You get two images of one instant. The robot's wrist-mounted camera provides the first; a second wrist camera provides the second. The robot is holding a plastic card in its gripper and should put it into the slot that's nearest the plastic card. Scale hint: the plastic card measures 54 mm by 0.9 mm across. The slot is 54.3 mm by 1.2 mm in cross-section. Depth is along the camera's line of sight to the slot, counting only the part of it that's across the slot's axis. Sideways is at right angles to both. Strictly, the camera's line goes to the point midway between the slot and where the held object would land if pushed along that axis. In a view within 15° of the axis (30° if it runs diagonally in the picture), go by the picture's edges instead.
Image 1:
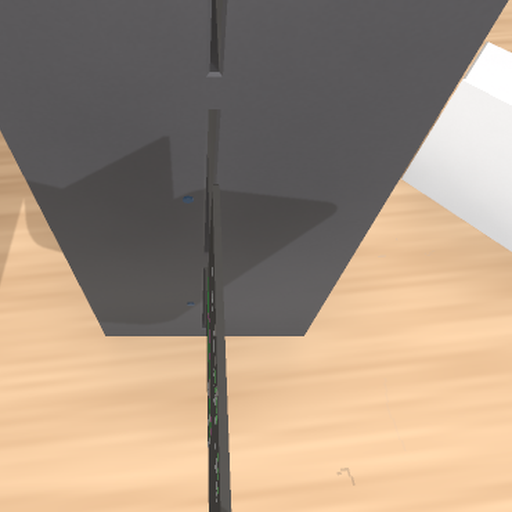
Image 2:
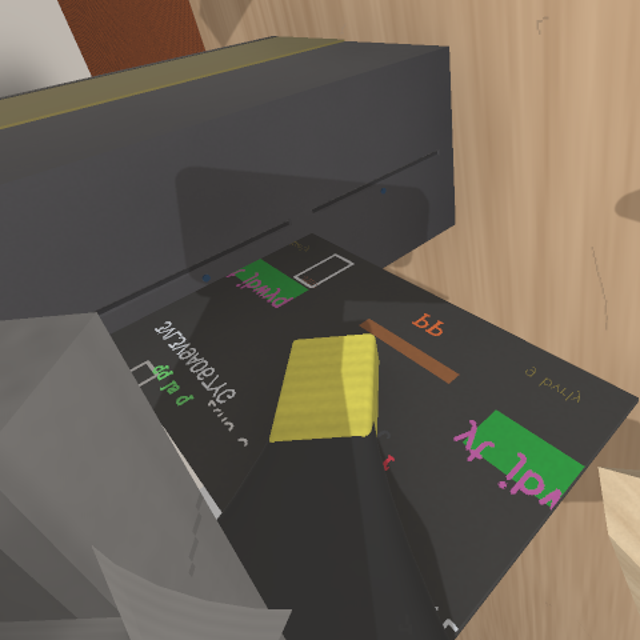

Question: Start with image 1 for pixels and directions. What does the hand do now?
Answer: It's lined up and straight, so guide it straight in.
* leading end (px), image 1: (211, 261)
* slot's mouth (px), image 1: (209, 198)
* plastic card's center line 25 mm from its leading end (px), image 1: (215, 470)
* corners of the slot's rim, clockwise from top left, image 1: (208, 115), (217, 115), (209, 252), (204, 252)
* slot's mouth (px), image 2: (201, 265)
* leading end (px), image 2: (220, 280)
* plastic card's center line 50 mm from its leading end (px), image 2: (353, 383)
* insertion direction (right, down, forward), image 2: [-0.68, -0.35, 0.65]
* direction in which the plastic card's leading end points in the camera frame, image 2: [-0.68, -0.35, 0.65]
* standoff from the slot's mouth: 10.9 mm
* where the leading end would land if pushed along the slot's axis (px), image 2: (200, 265)
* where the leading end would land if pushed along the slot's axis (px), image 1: (209, 198)
